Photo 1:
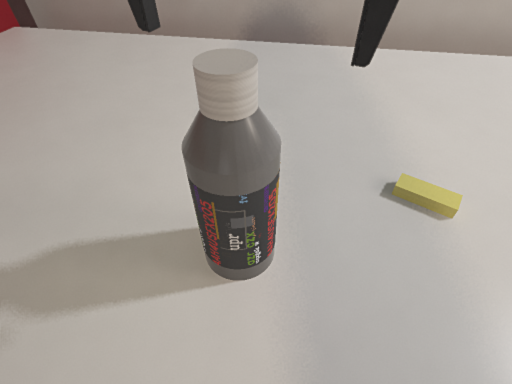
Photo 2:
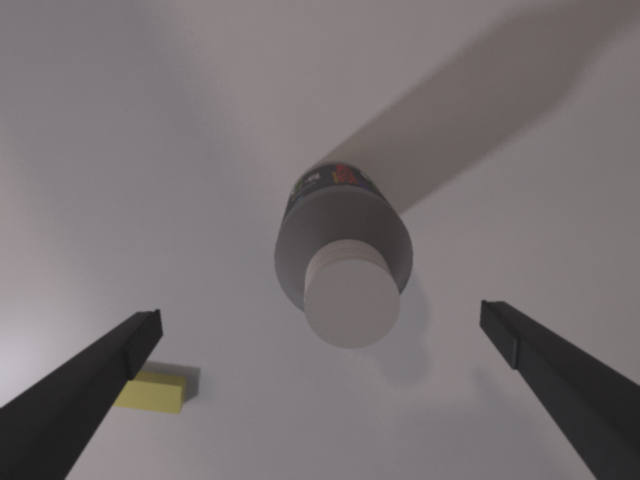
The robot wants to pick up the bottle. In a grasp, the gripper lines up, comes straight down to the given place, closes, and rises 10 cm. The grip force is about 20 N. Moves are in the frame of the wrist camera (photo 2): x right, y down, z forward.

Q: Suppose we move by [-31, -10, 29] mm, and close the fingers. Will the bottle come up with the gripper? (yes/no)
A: no
